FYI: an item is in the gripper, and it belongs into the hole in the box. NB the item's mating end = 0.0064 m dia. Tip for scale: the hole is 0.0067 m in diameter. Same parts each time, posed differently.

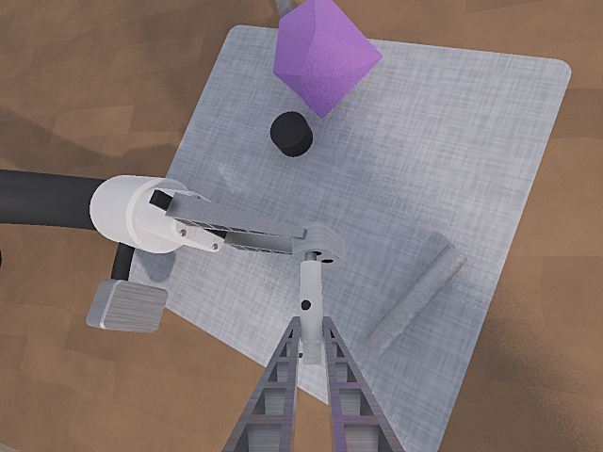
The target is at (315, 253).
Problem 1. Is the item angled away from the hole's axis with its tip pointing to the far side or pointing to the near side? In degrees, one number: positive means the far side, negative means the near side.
0
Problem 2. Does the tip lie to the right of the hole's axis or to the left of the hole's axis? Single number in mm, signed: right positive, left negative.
-3
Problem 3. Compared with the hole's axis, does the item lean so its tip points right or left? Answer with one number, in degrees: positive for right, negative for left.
0
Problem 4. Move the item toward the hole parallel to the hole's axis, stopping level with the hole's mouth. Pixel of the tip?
(310, 253)
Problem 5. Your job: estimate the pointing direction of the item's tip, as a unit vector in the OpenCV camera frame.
[0.00, -0.91, 0.42]

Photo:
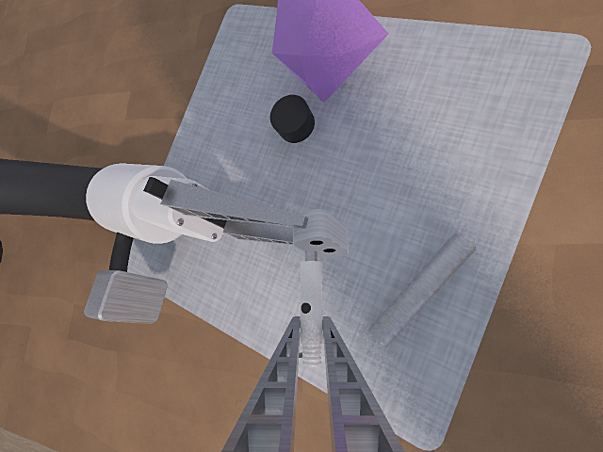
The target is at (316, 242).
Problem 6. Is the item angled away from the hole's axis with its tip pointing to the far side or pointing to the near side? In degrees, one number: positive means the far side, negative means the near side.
-10
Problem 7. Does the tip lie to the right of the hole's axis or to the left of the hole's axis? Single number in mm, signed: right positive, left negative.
-3
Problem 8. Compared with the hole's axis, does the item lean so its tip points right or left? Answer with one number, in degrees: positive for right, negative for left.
0
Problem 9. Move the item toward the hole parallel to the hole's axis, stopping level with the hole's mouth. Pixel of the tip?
(310, 244)
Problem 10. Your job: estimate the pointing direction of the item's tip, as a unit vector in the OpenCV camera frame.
[0.00, -0.97, 0.24]

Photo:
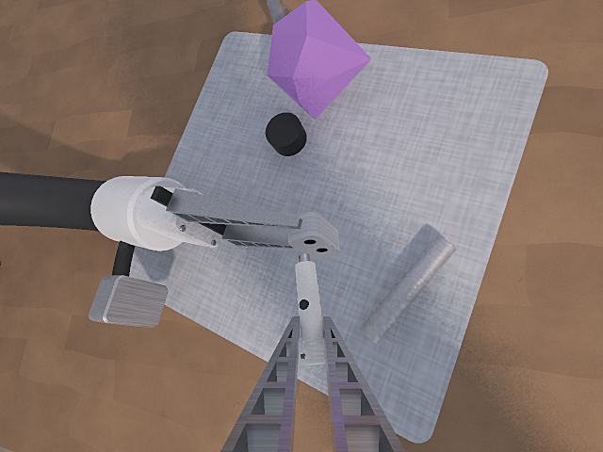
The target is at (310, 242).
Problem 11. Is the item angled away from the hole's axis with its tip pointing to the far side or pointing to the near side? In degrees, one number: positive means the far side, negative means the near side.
4
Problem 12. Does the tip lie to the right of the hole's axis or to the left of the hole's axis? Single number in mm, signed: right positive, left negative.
-4
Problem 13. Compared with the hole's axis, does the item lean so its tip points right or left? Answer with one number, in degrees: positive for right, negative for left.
-4
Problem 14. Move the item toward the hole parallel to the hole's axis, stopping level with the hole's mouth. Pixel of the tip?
(303, 240)
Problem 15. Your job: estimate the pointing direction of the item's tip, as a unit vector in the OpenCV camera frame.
[-0.09, -0.86, 0.51]

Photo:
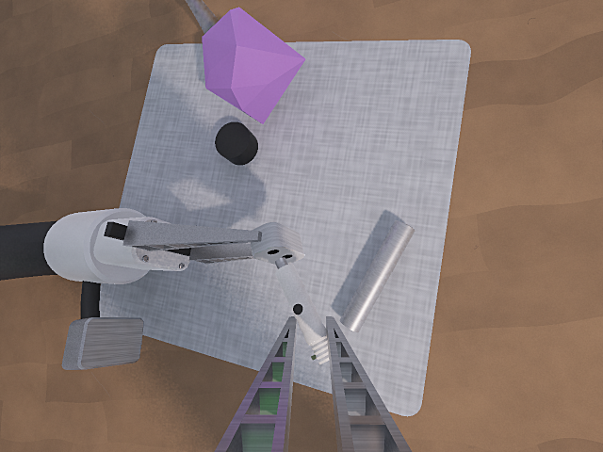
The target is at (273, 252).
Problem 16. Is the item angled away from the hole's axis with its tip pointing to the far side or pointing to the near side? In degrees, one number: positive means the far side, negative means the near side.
0
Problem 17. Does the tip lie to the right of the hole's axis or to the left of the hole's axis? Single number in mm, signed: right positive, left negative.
3
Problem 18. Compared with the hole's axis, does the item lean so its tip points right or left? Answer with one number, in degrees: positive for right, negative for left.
-14
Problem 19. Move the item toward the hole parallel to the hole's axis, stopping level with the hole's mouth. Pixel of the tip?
(277, 244)
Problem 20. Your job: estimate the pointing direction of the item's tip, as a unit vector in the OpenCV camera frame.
[-0.44, -0.81, 0.39]

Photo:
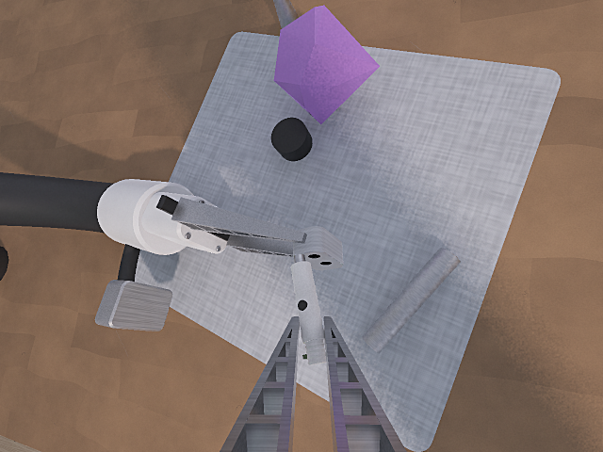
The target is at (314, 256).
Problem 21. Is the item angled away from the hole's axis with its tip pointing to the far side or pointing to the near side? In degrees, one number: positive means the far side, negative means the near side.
4
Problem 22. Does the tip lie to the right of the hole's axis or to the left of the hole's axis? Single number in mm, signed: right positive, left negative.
-9
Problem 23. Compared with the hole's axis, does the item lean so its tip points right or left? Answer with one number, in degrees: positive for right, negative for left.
-10
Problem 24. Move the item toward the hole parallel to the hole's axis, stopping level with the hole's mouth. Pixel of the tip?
(299, 252)
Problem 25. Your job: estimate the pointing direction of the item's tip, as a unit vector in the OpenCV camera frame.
[-0.16, -0.86, 0.49]

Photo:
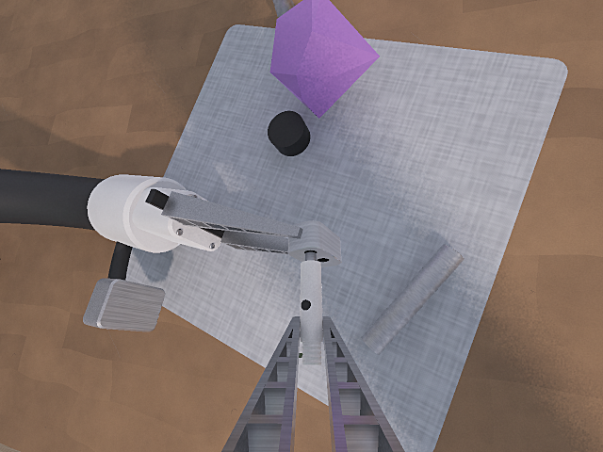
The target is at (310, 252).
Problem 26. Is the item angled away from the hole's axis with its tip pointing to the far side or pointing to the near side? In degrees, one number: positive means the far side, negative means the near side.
0
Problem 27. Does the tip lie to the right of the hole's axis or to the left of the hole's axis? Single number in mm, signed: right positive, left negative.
0
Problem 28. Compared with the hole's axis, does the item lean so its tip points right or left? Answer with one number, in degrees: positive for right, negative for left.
0
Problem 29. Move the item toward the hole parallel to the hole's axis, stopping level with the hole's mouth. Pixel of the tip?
(310, 252)
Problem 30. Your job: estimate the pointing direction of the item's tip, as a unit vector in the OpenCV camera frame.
[0.00, -0.90, 0.43]

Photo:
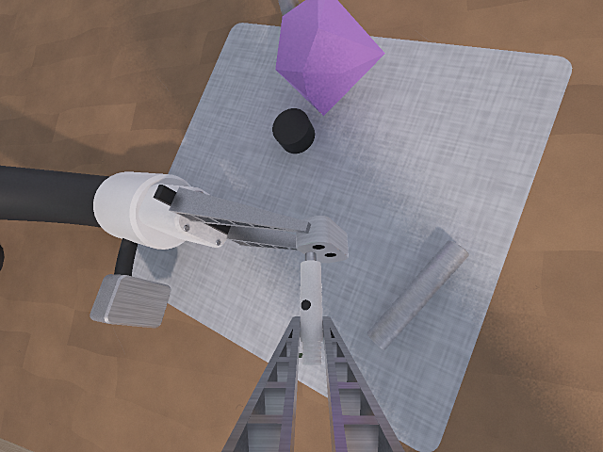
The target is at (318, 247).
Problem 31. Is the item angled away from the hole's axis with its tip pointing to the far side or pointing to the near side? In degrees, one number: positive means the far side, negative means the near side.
0
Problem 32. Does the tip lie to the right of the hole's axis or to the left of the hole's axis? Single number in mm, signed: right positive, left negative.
-5
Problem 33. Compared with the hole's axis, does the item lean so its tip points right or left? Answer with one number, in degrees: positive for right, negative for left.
0
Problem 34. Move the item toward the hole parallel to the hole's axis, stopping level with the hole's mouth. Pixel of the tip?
(310, 247)
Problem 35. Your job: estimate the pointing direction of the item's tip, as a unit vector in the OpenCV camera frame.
[0.00, -0.90, 0.43]

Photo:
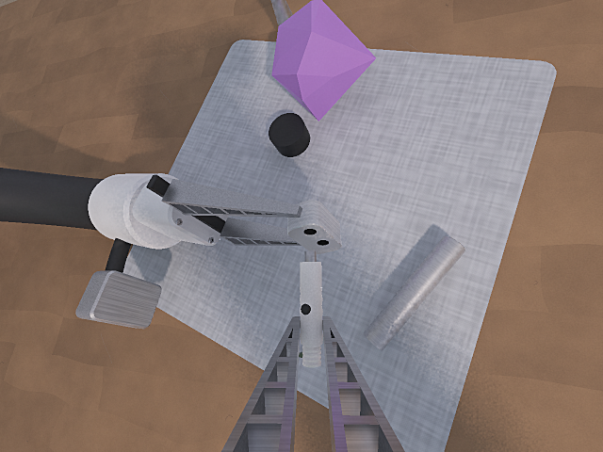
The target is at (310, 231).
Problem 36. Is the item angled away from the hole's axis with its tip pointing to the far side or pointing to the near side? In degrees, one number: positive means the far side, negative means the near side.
-20
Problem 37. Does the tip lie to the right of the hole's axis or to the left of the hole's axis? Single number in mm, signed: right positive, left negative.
0
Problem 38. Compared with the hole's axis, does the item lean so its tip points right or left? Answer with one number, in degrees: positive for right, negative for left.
0
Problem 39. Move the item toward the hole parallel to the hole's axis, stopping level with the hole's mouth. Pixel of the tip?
(310, 230)
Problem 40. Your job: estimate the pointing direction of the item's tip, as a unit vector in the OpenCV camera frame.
[-0.01, -0.98, 0.18]
